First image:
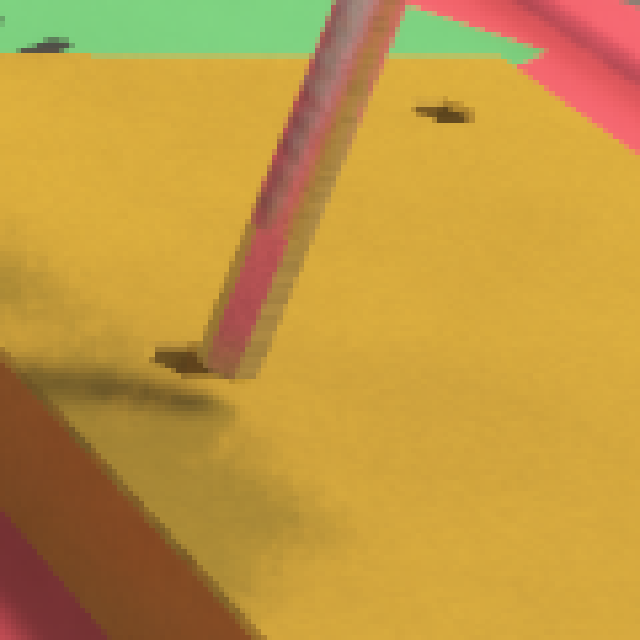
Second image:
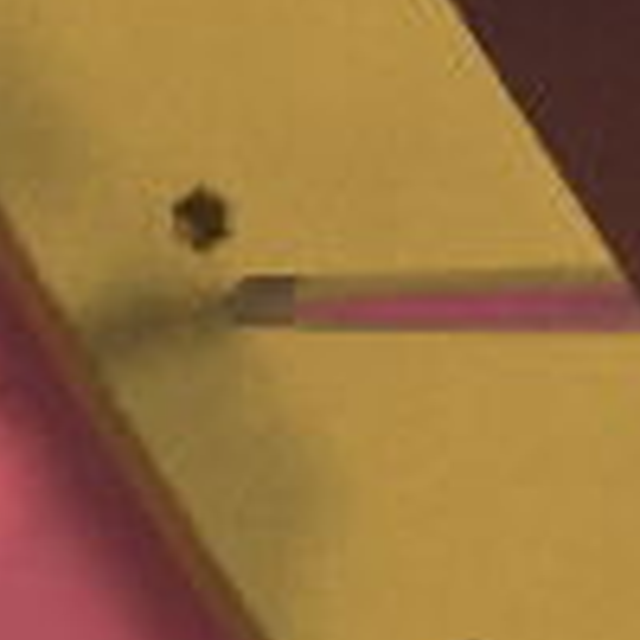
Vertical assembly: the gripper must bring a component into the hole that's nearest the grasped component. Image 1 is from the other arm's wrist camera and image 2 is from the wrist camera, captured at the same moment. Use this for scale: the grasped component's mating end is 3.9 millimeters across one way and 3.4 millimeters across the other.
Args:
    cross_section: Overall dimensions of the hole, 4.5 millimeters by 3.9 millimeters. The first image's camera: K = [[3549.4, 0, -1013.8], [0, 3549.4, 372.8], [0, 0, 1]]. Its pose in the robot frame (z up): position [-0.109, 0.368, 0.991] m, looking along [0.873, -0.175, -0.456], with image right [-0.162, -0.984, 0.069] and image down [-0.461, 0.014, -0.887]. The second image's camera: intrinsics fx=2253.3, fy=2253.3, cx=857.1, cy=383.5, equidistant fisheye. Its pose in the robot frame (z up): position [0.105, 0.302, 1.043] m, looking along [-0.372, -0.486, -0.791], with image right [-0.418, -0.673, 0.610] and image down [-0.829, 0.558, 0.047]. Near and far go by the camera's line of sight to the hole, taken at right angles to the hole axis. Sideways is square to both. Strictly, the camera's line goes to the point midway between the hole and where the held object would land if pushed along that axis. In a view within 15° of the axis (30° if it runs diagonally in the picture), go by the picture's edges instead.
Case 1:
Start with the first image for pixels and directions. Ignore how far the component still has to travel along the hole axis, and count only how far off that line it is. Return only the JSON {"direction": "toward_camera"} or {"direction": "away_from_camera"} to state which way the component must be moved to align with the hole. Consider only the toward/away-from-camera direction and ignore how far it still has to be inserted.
{"direction": "away_from_camera"}
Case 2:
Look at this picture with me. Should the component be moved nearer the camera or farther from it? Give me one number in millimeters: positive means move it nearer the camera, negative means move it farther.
-6 mm
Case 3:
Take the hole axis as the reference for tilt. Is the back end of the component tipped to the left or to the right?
right
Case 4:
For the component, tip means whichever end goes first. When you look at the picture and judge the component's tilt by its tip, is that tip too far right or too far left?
The tip is too far left.
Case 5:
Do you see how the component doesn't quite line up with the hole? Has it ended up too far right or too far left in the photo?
It's ended up too far right.
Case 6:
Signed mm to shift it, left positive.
2 mm
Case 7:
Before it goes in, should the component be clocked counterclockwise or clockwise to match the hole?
clockwise
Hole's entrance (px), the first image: x=186, y=357
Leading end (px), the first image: x=225, y=368
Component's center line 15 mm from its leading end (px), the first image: x=311, y=152
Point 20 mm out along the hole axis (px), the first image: x=258, y=67
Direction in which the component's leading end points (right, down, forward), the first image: [-0.18, 0.86, 0.47]
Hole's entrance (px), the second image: x=201, y=221
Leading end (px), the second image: x=246, y=304
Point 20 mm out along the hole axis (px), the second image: x=316, y=215
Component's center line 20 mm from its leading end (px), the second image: x=400, y=302
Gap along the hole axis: 2 mm
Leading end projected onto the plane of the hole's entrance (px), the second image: x=234, y=303
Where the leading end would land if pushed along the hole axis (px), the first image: x=216, y=403
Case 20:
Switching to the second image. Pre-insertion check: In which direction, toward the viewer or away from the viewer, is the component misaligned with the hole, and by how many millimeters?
Away from the viewer, 2 mm
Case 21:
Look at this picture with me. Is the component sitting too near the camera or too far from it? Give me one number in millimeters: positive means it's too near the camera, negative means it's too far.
-2 mm
